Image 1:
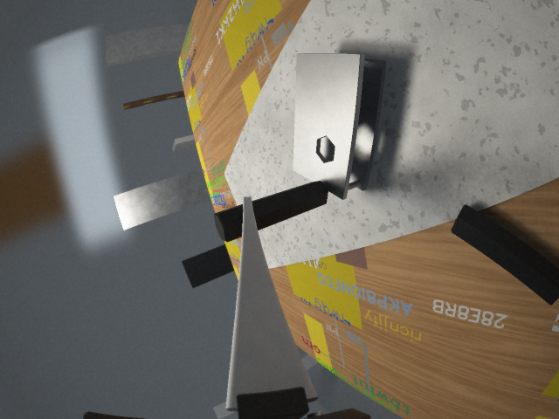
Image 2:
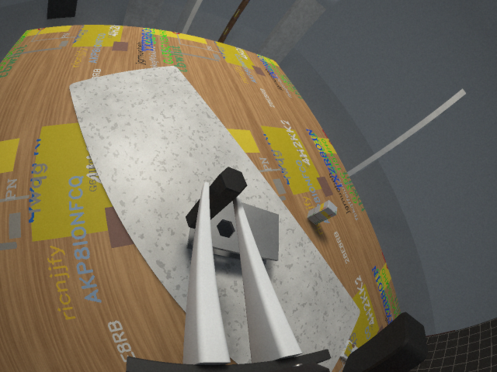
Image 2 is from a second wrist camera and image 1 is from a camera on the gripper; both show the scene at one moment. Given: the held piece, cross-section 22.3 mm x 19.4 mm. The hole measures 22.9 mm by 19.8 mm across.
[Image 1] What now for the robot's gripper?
Move the held piece 31.4 mm toward the top of the picture and 18.3 mm toward the viewer. Then slide it straight in.
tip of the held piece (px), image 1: [320, 192]
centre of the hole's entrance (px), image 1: [325, 149]
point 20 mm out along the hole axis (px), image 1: [305, 154]
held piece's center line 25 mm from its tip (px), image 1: [296, 200]
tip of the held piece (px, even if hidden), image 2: [195, 220]
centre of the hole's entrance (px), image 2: [226, 228]
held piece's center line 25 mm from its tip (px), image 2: [203, 211]
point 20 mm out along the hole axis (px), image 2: [234, 223]
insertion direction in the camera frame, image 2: [-0.51, 0.45, 0.73]
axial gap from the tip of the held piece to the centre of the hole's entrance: 2.0 mm
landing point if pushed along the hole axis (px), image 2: [194, 221]
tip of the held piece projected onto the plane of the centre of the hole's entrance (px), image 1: [322, 191]
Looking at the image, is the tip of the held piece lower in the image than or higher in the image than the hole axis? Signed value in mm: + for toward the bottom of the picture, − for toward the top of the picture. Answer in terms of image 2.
-0.9
